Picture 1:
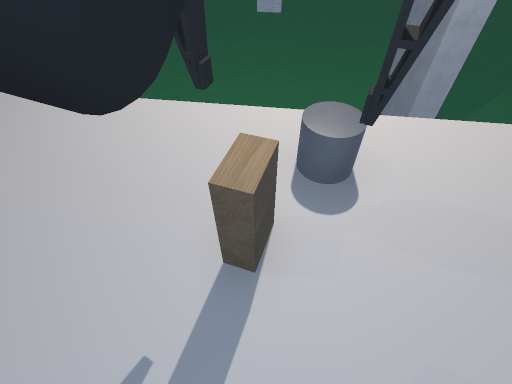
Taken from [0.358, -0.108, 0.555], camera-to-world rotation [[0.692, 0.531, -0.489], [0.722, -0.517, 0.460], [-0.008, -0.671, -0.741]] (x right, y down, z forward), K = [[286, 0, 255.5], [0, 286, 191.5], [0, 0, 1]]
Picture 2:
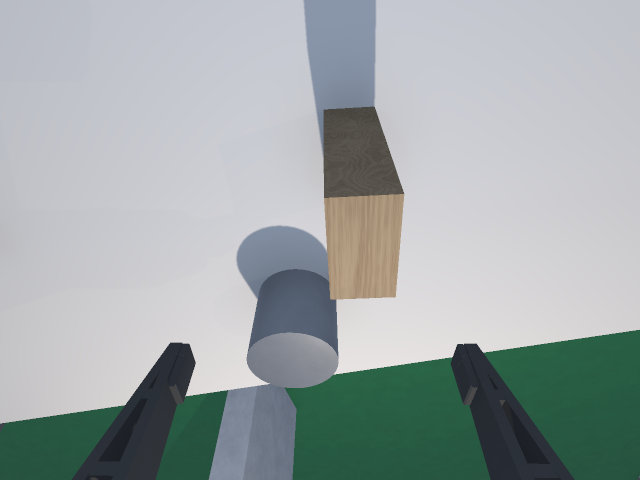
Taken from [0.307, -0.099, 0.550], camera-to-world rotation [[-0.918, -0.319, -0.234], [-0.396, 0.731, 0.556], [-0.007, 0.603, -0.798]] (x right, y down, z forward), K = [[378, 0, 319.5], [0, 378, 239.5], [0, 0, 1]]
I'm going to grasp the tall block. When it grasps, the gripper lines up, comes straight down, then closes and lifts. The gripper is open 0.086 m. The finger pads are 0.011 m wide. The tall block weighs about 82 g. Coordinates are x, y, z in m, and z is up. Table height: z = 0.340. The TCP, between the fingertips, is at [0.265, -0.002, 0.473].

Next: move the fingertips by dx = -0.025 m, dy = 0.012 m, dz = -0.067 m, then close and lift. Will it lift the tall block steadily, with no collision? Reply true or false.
false
